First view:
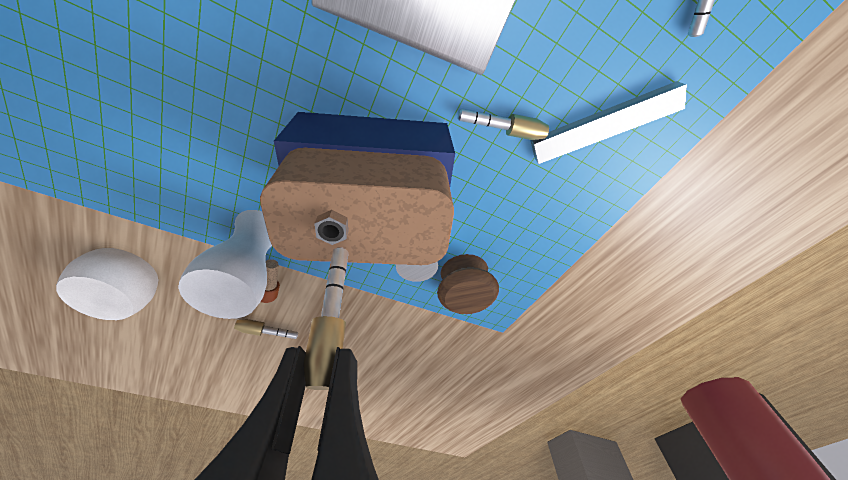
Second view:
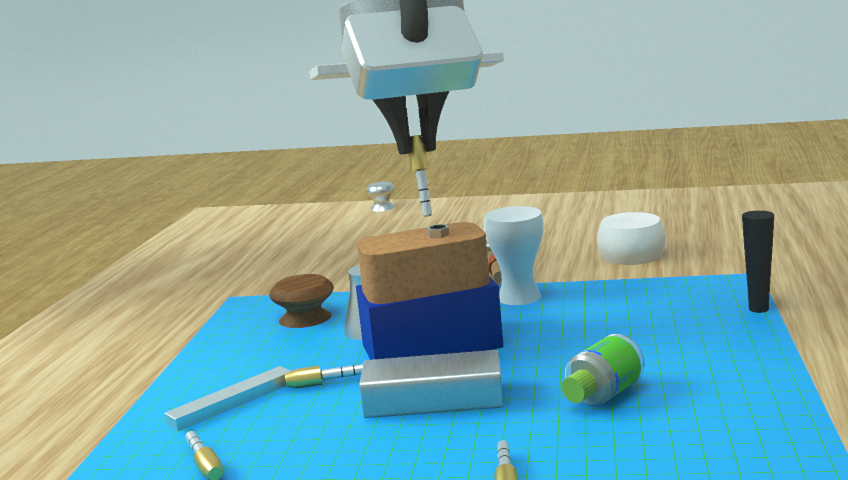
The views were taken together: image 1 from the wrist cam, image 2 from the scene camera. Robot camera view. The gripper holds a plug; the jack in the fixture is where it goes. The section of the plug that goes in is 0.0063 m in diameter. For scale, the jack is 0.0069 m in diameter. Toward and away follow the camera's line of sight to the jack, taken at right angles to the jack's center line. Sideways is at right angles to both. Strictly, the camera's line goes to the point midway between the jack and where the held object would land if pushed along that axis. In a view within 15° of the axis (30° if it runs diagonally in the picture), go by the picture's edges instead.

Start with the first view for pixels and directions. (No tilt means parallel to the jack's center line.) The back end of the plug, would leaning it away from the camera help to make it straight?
No

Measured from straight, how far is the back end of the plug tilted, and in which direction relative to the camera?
18°, away from the camera

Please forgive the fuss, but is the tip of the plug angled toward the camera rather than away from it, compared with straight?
Yes

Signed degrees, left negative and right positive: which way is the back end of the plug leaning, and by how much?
+5°

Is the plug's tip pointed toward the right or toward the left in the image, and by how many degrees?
Toward the left, 5°

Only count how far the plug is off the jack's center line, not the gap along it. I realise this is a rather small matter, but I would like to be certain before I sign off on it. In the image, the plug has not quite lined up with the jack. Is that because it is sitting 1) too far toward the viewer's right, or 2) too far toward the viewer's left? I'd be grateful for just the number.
1

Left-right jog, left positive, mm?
5.8 mm

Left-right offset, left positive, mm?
-5.8 mm

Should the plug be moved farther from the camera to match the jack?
No
